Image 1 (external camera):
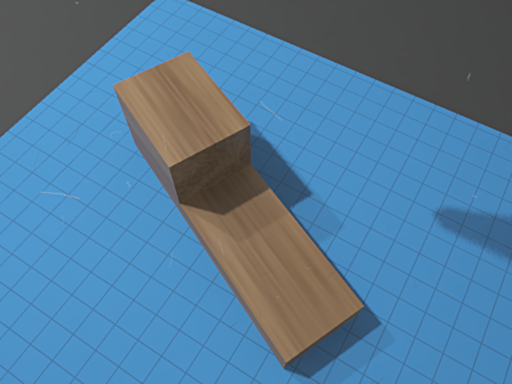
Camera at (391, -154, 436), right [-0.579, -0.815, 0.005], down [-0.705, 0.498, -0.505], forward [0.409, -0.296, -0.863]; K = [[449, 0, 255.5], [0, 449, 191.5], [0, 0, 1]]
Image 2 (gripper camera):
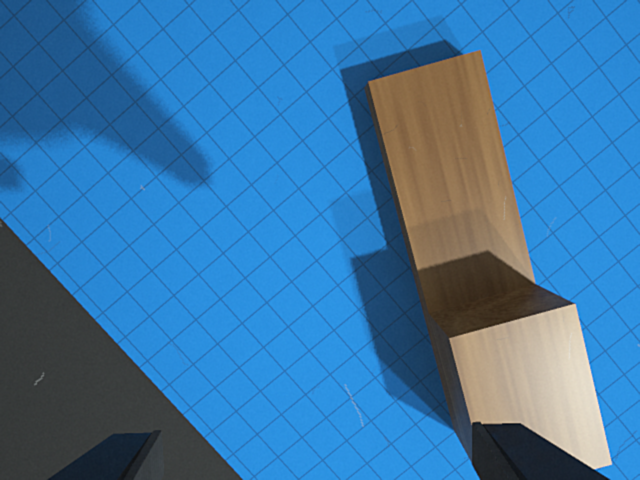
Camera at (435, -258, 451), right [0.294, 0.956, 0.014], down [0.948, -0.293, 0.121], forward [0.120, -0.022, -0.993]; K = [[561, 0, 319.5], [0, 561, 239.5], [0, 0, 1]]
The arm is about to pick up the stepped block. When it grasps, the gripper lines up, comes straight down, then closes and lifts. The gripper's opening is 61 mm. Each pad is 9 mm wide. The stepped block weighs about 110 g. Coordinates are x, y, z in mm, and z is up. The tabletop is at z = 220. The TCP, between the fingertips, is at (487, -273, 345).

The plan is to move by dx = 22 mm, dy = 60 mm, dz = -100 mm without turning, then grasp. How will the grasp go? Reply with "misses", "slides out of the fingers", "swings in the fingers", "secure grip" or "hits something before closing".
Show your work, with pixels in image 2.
Open fingertips: (403, 325) and (564, 321)
Their height above the table: 25 mm
Way in: clear.
The fingers overlap it by 24 mm from their tips.
Width at the pads: 45 mm
Once gripped, the pads press on it about 5° from head-on.
Weight: about 110 g
Center of mass: (486, 309), 5 mm horizontally from the middle of where it's gripped
The pads can hold that.
Answer: secure grip

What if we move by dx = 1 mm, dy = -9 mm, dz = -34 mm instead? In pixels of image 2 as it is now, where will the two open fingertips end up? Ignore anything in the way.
(164, 400) and (401, 394)

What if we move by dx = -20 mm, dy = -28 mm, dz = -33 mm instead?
(64, 345) and (306, 339)

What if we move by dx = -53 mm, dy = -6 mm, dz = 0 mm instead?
(40, 205) and (367, 198)

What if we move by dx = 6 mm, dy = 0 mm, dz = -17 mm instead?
(192, 438) and (457, 431)
